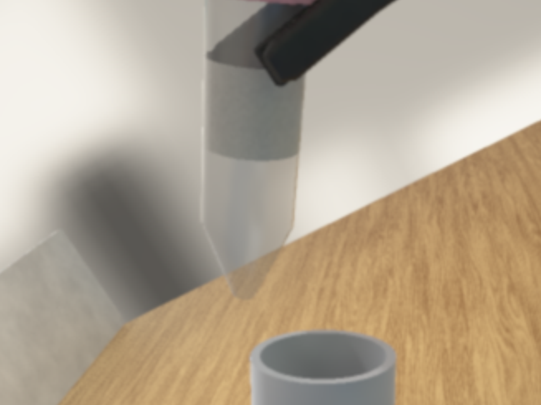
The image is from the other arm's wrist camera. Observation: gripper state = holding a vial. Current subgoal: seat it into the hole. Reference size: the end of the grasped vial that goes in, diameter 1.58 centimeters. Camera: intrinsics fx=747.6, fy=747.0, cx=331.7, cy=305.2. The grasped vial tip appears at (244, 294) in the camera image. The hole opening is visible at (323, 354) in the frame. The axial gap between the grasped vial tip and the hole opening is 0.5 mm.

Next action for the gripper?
Swing the vial's tail end 4.8° left and 10.4° away from the camera, pivoting on its leading end. Move the vial 12 mm right and 29 mm towards the camera. Then guide it straight in.
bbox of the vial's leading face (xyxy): [233, 289, 255, 299]
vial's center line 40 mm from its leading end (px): (255, 66)
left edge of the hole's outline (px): (259, 355)
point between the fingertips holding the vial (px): (243, 69)
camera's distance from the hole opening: 10.8 cm
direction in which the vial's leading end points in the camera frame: [-0.10, 0.88, 0.47]
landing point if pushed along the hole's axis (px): (244, 297)
